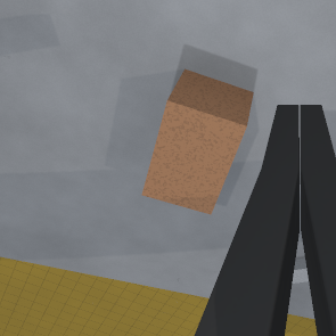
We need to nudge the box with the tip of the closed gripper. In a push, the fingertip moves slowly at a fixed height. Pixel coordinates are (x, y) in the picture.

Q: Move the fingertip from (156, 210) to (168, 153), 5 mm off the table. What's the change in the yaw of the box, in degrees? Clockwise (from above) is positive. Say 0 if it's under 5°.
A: 10
